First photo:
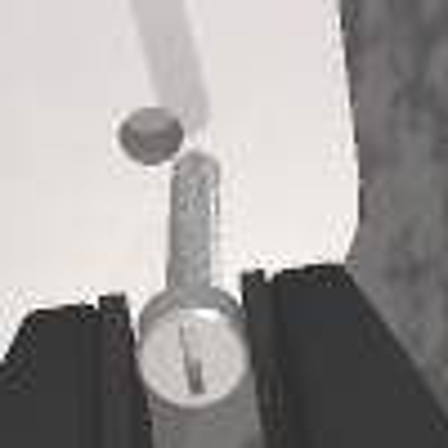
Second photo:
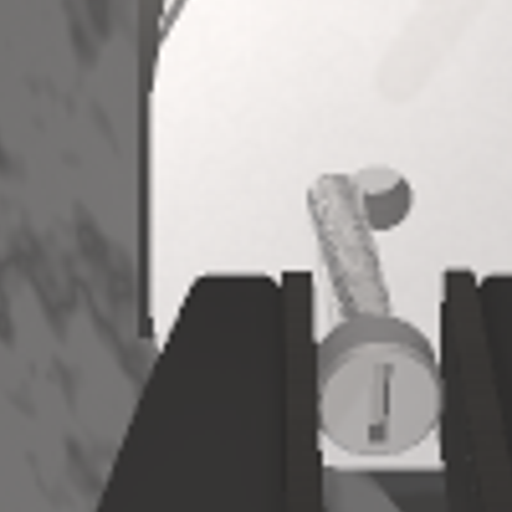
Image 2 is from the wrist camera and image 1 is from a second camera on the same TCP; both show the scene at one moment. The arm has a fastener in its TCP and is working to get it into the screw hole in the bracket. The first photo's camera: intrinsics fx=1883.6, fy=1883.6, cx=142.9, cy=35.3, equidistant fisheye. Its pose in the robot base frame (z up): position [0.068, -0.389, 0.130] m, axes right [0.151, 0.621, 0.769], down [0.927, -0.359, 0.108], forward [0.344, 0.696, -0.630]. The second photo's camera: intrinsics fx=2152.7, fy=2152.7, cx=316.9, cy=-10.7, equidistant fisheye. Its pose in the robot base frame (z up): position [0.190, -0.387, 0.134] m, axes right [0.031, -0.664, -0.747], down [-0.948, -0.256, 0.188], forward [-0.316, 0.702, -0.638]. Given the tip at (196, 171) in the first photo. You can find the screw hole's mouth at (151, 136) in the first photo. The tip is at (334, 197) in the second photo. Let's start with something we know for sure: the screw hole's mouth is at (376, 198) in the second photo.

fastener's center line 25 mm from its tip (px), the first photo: (193, 328)
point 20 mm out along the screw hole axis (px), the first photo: (159, 247)
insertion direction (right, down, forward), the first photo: [-0.02, -0.34, 0.94]
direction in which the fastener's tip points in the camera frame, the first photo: [0.03, -0.35, 0.93]
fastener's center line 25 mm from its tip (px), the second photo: (372, 368)
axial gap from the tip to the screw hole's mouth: 0.41 cm
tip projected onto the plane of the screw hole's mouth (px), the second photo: (332, 174)
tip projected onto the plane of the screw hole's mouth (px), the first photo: (193, 151)

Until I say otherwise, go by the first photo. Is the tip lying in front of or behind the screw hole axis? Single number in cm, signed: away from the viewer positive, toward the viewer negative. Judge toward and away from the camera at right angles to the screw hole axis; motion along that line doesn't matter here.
0.17

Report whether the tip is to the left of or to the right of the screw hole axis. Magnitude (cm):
right, 0.33 cm

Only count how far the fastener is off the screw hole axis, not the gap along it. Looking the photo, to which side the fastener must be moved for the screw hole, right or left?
Left

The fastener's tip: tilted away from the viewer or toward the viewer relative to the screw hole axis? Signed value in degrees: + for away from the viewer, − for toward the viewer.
0
